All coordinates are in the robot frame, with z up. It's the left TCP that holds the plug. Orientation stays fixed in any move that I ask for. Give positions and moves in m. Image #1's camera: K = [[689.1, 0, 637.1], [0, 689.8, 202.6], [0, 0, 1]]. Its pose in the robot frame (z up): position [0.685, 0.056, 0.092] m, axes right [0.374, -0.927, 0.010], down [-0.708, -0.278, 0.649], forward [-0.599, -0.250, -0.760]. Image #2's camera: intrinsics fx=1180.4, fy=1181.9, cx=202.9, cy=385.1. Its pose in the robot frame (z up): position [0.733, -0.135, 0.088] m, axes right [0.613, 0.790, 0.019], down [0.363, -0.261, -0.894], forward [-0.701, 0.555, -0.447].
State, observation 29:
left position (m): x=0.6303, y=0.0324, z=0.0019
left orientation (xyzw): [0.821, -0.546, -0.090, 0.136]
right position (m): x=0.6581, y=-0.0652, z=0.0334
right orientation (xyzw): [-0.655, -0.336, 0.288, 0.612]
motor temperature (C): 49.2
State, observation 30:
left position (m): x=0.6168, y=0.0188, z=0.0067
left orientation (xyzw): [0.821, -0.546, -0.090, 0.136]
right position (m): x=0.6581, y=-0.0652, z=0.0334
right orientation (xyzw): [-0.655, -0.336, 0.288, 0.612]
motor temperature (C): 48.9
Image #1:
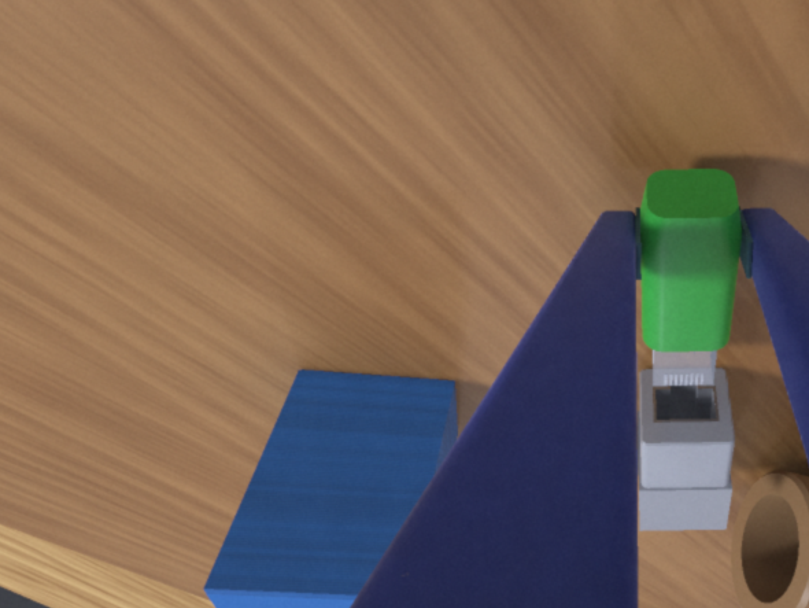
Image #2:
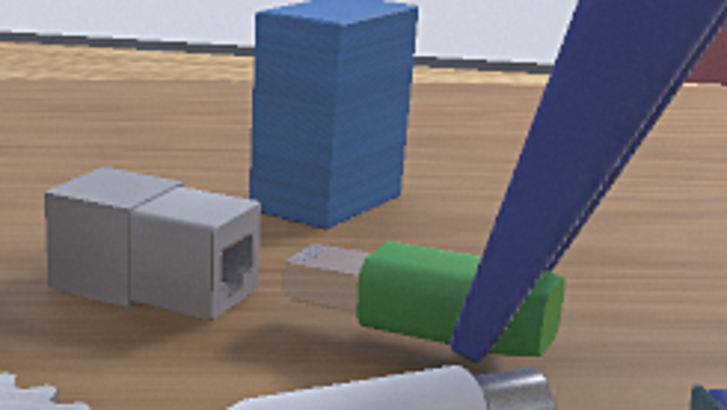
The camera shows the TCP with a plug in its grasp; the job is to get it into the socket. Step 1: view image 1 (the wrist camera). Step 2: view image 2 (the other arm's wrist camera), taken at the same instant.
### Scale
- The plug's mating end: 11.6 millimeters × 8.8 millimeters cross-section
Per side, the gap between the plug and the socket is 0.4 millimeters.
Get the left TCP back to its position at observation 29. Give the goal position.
x=0.6303, y=0.0324, z=0.0019
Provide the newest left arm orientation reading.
[0.821, -0.546, -0.090, 0.136]
